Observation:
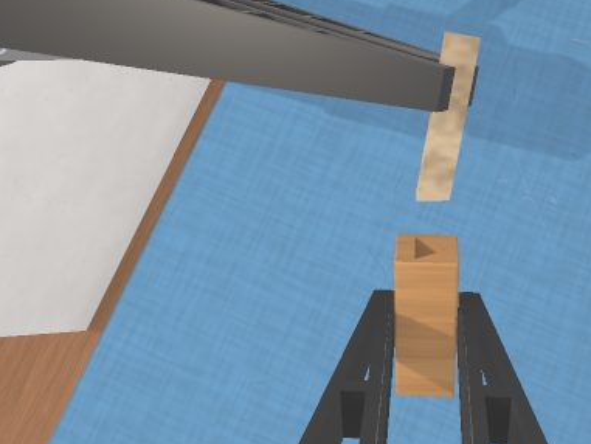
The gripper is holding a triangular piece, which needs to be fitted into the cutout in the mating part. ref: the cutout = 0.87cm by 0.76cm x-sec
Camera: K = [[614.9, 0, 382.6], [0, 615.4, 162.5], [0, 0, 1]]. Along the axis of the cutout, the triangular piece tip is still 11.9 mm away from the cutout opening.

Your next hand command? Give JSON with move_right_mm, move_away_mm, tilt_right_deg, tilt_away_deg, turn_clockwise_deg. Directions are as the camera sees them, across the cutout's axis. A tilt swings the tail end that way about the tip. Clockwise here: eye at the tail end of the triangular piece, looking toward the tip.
{"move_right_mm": 0.0, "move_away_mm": 0.0, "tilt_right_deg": -9, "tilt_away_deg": -9, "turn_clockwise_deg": 1}

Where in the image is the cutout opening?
(427, 248)

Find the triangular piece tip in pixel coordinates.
(427, 196)

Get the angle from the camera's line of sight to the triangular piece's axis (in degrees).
72

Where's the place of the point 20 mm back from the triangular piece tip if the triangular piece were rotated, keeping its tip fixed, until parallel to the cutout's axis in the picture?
(429, 101)

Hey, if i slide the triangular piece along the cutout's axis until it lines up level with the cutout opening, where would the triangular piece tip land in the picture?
(426, 247)
